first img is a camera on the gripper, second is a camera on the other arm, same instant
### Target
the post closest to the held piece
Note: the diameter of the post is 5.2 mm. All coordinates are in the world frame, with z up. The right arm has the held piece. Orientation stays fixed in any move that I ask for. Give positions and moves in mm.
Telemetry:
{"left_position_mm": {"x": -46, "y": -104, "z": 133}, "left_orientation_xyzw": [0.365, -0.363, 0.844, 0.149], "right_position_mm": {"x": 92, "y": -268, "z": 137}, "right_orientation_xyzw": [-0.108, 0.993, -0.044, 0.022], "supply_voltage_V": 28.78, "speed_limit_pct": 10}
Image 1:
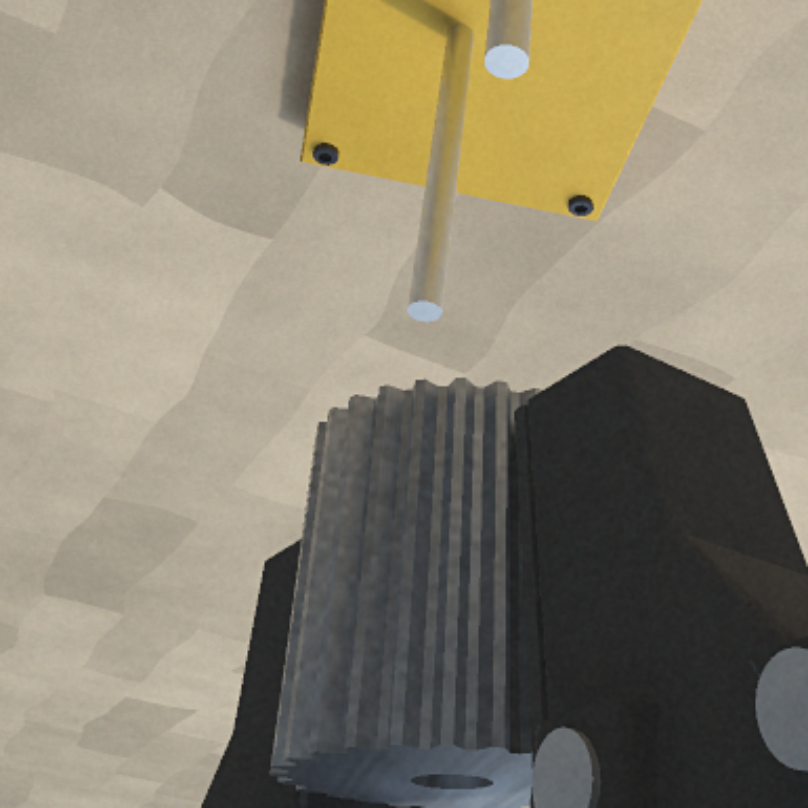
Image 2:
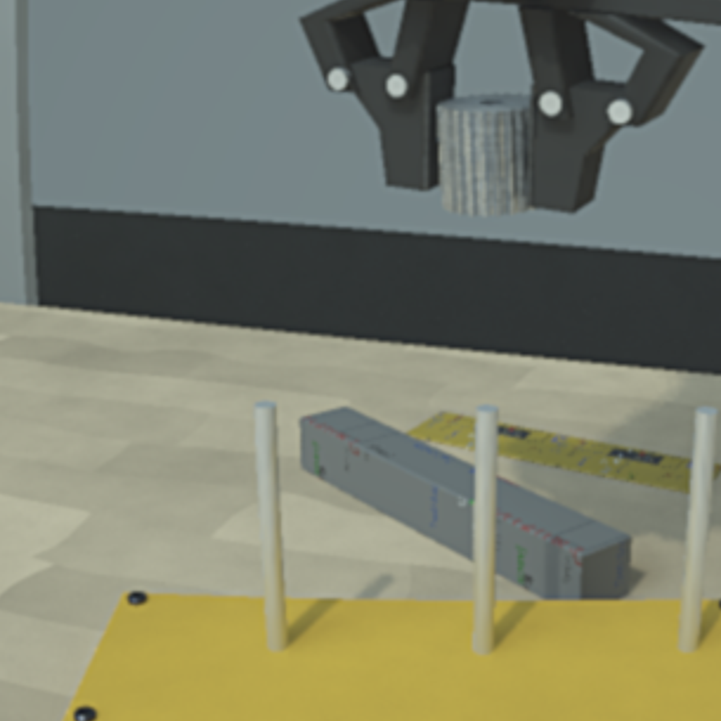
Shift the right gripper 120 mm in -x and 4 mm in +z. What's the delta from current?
{"x": -120, "y": 0, "z": 4}
